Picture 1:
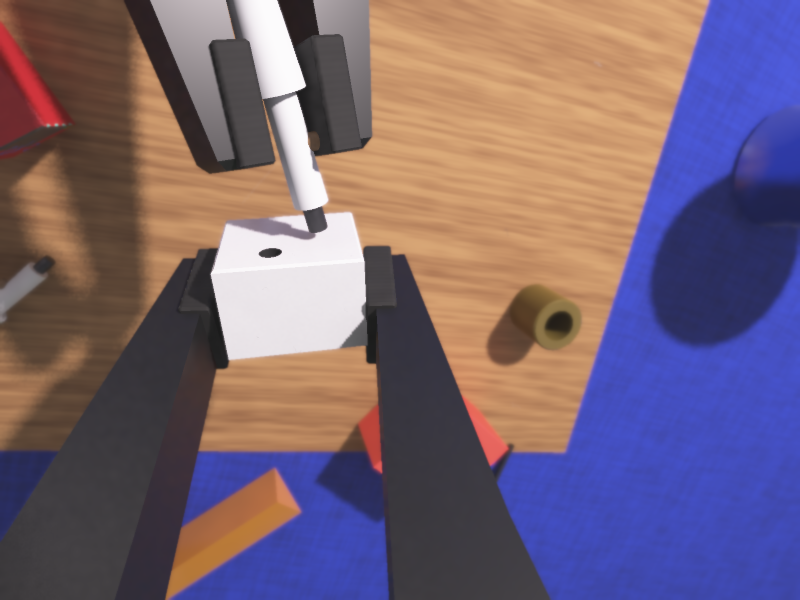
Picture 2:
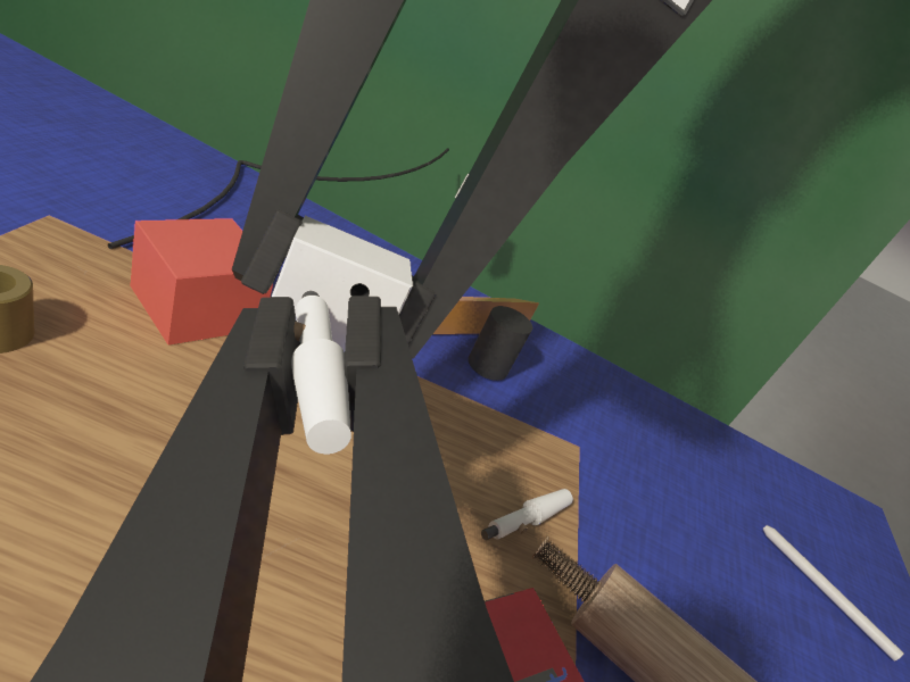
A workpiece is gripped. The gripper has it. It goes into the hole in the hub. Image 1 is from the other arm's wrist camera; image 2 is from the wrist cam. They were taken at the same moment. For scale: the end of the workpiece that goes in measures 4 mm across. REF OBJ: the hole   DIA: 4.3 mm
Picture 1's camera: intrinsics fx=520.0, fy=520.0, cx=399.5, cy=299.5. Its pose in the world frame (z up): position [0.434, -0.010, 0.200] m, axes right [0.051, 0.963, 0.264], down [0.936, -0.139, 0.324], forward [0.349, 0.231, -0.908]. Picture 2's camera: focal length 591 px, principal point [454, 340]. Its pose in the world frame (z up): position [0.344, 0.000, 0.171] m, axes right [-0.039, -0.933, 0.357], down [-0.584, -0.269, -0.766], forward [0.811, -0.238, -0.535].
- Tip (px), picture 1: [318, 228]
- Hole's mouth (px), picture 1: [270, 252]
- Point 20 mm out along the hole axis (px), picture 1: [255, 147]
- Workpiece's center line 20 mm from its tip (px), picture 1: [288, 128]
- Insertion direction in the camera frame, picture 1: [0.00, 0.86, 0.51]
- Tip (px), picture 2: [310, 298]
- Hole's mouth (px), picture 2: [359, 292]
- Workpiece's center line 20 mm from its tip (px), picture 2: [316, 344]
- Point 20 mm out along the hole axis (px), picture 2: [355, 329]
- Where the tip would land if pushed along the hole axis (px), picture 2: [311, 294]
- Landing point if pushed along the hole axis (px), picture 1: [319, 239]

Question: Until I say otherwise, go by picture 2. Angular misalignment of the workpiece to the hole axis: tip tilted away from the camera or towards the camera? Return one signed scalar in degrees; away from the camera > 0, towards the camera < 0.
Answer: -3

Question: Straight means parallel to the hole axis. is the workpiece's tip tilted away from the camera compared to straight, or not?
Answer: no

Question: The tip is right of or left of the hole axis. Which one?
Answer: Left

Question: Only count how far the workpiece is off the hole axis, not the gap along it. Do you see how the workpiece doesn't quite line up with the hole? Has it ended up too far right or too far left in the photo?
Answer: It's ended up too far left.

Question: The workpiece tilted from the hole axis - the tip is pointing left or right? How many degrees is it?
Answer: 10° left

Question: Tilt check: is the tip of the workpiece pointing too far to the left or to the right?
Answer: left

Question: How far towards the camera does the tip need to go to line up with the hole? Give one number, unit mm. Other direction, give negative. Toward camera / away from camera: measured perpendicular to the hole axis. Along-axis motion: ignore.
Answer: +3.0
